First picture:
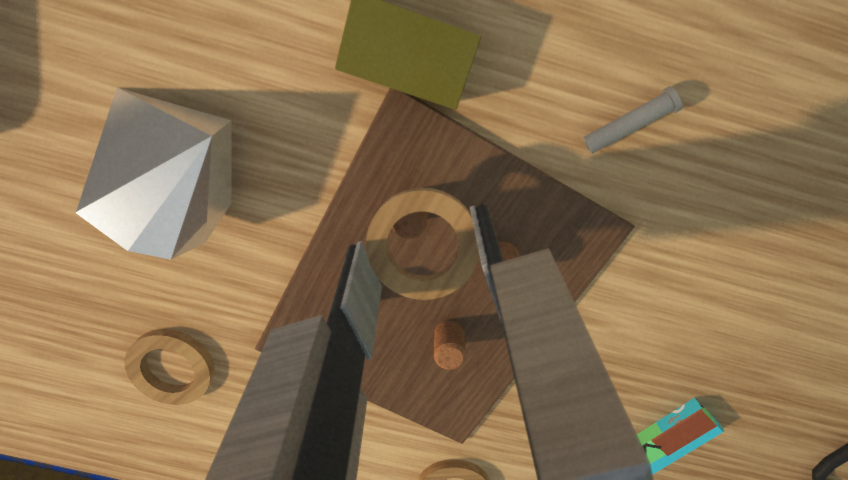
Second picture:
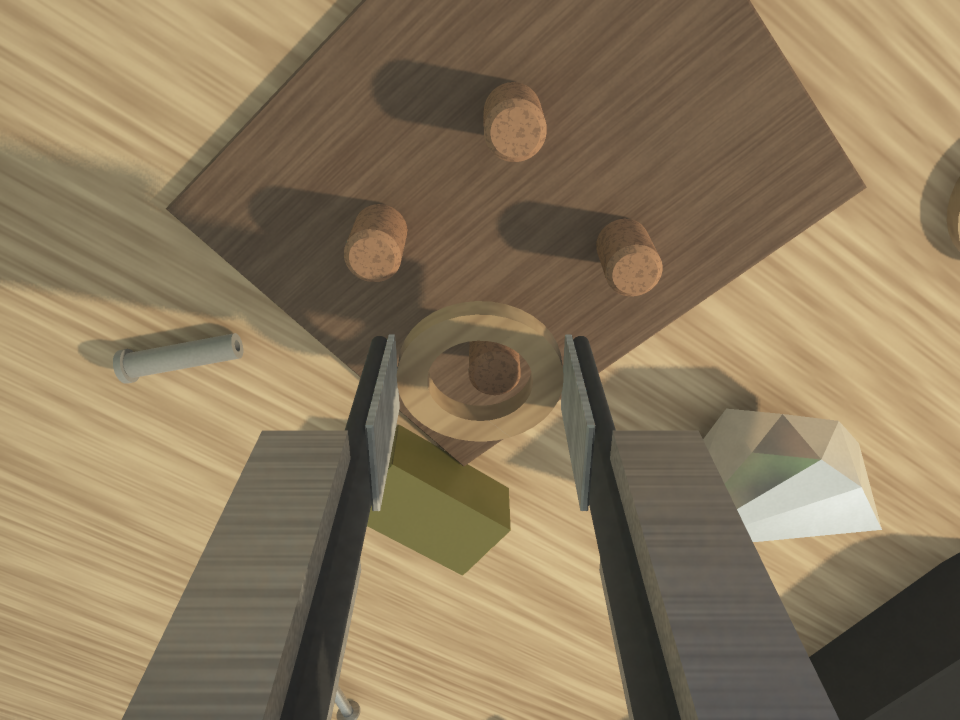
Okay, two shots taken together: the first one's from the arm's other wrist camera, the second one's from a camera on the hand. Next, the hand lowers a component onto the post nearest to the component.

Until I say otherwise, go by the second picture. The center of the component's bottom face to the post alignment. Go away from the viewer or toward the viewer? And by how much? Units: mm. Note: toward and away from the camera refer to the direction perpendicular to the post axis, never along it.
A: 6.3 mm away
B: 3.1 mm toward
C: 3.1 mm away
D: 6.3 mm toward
A

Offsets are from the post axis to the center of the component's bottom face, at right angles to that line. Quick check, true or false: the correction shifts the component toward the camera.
False

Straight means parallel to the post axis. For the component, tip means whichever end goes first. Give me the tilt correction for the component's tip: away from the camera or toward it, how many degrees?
Away from the camera, 7°

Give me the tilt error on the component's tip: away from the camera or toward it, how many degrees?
Toward the camera, 7°
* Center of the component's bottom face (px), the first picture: (423, 242)
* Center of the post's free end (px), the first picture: (408, 223)
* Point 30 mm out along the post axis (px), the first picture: (403, 259)
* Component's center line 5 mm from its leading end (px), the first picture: (422, 246)
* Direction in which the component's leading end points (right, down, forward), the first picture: [0.06, -0.27, 0.96]
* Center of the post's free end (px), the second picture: (494, 376)
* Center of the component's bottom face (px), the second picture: (480, 367)
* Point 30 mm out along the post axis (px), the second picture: (496, 454)
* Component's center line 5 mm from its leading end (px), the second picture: (480, 381)
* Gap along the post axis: 5.7 mm
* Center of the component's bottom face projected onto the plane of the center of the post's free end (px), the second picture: (480, 354)
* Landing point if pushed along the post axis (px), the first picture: (423, 235)

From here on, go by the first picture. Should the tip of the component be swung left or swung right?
It should be swung left.
